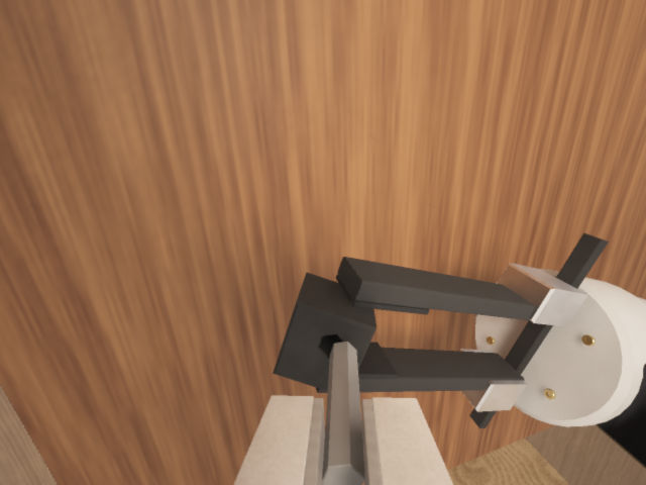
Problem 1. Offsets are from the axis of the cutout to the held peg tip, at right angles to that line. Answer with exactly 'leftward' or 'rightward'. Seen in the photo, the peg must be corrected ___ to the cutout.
leftward
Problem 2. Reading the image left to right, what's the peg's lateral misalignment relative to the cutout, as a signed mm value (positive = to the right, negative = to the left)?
+3.9 mm
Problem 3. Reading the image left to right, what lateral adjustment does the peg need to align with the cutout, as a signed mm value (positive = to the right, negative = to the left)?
-3.9 mm
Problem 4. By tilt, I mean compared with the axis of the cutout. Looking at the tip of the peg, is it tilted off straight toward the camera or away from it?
Away
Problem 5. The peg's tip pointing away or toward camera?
away
